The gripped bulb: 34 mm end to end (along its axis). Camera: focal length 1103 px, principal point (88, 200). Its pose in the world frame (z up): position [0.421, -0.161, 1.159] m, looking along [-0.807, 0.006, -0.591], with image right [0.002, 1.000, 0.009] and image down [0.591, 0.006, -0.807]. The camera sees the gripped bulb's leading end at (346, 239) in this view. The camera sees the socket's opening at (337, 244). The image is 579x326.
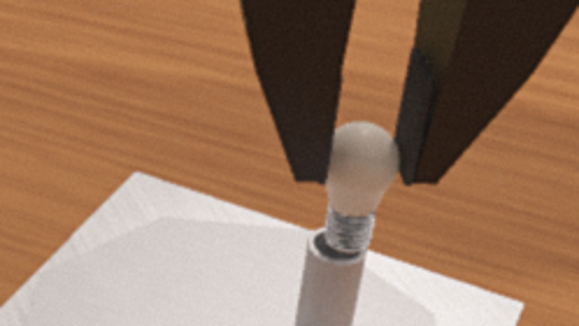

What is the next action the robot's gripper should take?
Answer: Shift the gripped bulb 2.1 mm to the left. Then slide it straight in.
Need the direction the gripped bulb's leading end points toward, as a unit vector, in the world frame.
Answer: [0.01, 0.02, -1.00]
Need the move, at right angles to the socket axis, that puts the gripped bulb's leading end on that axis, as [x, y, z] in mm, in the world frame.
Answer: [-0.6, -2.0, 0.0]
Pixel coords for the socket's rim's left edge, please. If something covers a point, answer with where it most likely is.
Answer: (312, 239)
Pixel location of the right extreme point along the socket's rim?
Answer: (362, 248)
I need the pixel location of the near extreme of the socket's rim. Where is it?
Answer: (334, 259)
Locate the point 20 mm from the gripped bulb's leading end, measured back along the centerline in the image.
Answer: (356, 175)
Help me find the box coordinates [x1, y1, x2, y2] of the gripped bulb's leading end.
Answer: [324, 226, 369, 253]
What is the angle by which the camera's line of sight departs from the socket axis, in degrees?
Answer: 53
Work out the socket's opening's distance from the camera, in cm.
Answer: 29.6 cm
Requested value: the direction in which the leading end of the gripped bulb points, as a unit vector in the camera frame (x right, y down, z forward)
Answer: [0.01, 0.81, 0.58]
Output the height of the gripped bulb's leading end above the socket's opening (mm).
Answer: 2.1
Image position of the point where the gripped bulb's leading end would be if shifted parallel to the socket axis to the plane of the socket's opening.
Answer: (345, 245)
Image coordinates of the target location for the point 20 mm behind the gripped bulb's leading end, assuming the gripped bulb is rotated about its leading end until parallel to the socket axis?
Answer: (358, 176)
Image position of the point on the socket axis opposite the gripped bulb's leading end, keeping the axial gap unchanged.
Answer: (338, 238)
